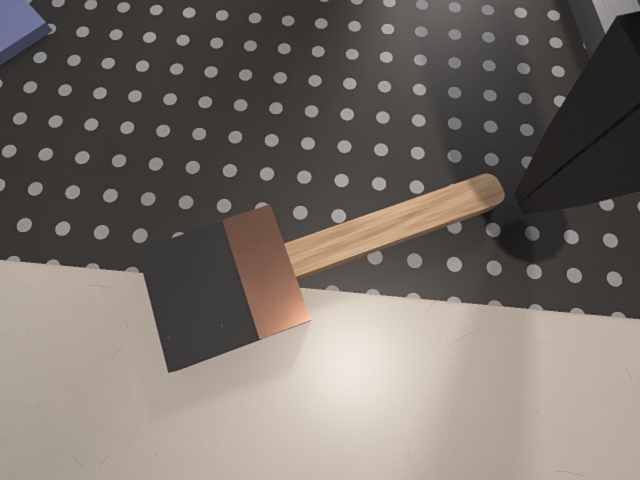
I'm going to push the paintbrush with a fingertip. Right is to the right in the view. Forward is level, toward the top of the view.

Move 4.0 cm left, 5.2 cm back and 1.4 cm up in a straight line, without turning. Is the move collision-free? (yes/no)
yes
